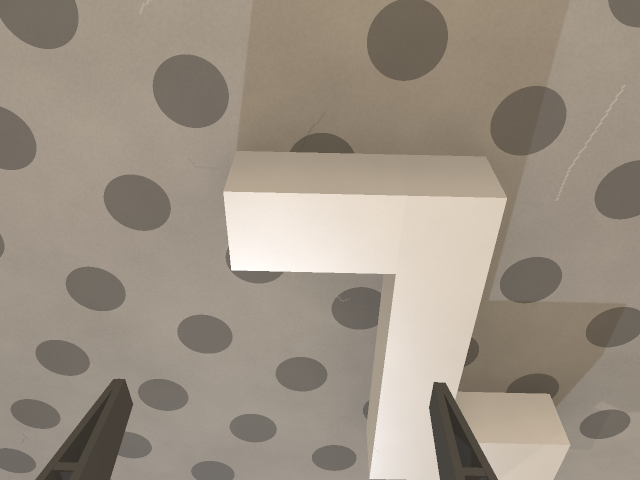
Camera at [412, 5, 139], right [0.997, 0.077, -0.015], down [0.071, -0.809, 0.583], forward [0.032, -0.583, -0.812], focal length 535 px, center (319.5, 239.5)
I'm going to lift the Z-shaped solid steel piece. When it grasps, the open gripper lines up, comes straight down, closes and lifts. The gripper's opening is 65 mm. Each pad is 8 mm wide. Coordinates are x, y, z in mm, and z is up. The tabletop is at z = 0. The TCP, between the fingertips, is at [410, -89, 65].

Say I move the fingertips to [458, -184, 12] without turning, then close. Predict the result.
A finger hits the Z-shaped solid steel piece on the way in.
